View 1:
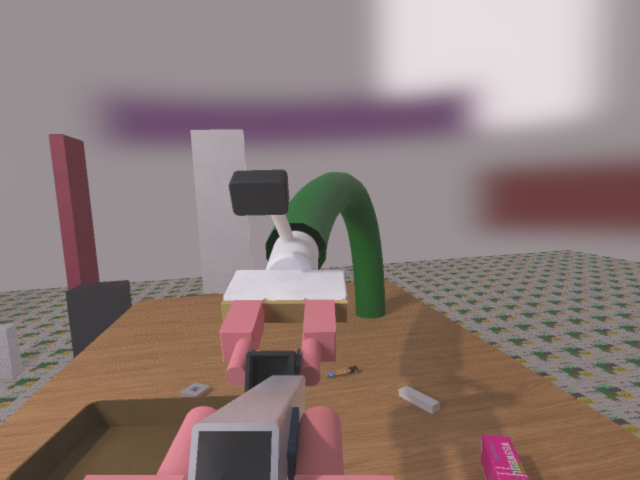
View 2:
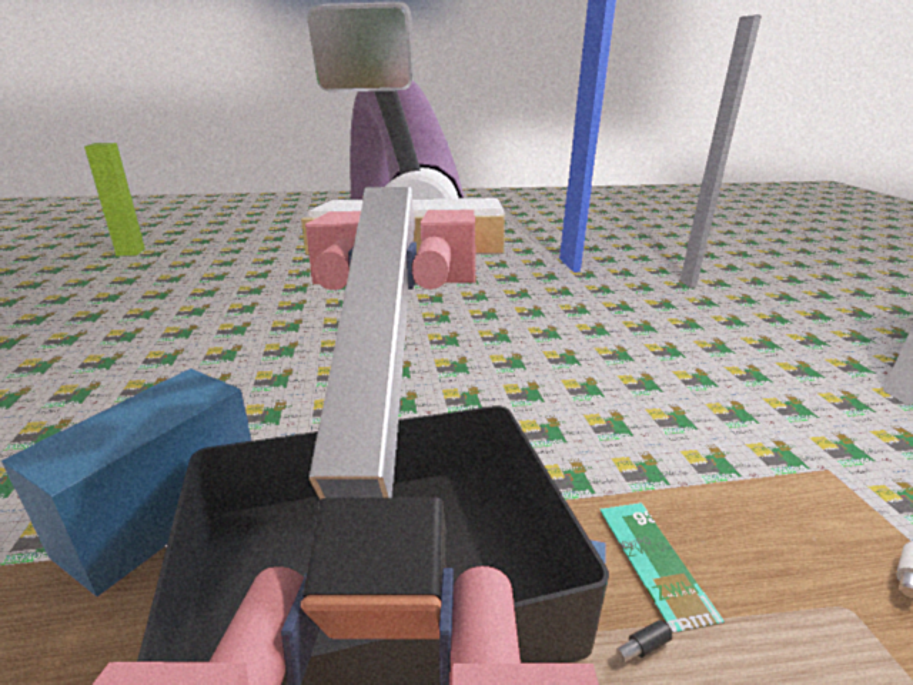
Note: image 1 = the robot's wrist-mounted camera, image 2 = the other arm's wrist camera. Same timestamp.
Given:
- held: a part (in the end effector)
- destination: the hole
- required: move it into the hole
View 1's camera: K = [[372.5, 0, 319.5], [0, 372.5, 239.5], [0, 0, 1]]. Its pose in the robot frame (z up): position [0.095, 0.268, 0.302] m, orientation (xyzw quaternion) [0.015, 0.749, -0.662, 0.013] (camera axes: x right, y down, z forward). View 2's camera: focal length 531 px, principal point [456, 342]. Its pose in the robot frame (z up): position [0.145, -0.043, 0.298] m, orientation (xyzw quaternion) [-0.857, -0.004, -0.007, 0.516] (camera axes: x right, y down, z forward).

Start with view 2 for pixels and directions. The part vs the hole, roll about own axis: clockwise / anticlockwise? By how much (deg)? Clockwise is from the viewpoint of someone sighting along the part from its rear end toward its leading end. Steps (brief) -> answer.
Across its leading end, its midline runs from [316, 491] to [387, 491]
Matched to the hole, that would run from [316, 491] to [387, 491]
So it's rolled about 0°
Final answer: 0°
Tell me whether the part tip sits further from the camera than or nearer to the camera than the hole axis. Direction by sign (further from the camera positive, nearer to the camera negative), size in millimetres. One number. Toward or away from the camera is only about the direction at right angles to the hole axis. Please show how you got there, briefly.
Leading end at [351, 491], hole at [387, 521]
Gap along the axis ≈ 11.7 mm
Pushed straight in, it lands at [346, 533]
Its miss has a component of 14.8 px further from the camera
Scale that way ≈ 1.4 px/mm
Offset = 14.8 / 1.4 = 10.6 mm
Final answer: 10.6
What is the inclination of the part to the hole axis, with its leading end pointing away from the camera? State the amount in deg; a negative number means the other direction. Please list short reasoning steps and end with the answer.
Leading end at [351, 491]
50 mm back along its center line: [370, 352]
If it were straight, that would be at [371, 352]
The difference has a component of 0.2 px nearer to the camera
At about 1.8 px/mm, that's 0.2 / 1.8 = 0.1 mm
Its rear end leans asin(0.1 / 50) = 0° that way
Final answer: 0
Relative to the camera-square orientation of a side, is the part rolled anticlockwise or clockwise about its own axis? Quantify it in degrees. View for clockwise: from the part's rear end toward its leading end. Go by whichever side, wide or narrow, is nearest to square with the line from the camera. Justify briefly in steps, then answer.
Across its leading end, its midline runs from [316, 491] to [387, 491]
Square to the camera, that would run from [315, 488] to [387, 494]
So it's rolled about 13° clockwise
Final answer: 13° clockwise
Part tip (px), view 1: [287, 394]
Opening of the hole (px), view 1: [269, 376]
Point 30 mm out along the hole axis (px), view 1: [261, 382]
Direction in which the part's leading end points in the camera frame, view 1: [0.01, 0.27, 0.96]
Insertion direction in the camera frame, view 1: [0.01, 0.27, 0.96]
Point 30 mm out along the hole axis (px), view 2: [396, 419]
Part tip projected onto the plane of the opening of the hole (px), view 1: [289, 391]
